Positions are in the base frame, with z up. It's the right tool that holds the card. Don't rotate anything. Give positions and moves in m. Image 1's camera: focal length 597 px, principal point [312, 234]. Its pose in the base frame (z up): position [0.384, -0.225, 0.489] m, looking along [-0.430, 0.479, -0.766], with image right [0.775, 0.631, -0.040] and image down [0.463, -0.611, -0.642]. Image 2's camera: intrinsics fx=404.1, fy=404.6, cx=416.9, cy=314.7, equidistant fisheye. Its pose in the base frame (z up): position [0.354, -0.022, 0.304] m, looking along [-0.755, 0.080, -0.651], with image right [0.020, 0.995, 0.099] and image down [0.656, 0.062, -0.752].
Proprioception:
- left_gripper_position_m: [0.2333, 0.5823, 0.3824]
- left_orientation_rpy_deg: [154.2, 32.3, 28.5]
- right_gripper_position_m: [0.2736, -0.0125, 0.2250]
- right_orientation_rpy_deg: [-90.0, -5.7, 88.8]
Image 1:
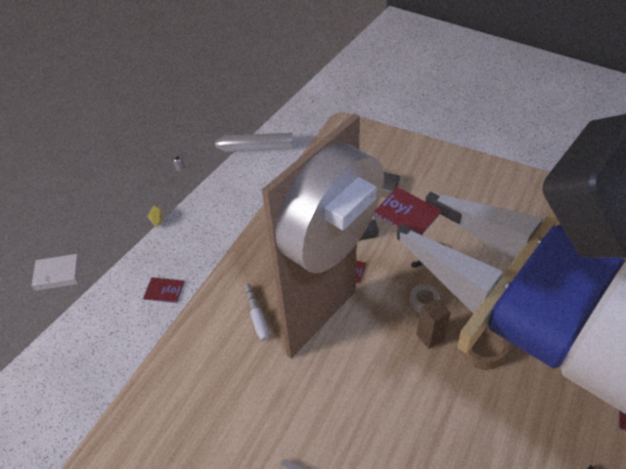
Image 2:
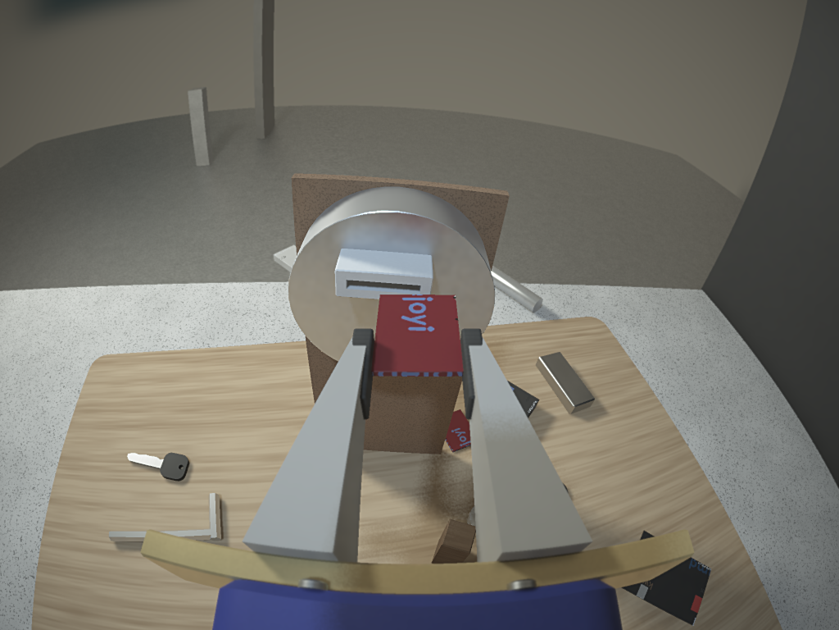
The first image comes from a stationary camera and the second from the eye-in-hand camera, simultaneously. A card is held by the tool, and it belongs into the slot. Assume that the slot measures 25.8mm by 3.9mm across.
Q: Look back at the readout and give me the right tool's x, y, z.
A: [0.2736, -0.0125, 0.2250]
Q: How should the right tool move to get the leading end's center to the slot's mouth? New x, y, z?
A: [0.2631, -0.0238, 0.2201]
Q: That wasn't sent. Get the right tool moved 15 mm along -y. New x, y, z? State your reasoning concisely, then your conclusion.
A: Now at [0.2736, -0.0125, 0.2250]
Move by [0.0000, -0.0150, 0.0000]
x: 0.2736 + 0.0000 = 0.2736
y: -0.0125 - 0.0150 = -0.0275
z: 0.2250 + 0.0000 = 0.2250
So: [0.2736, -0.0275, 0.2250]
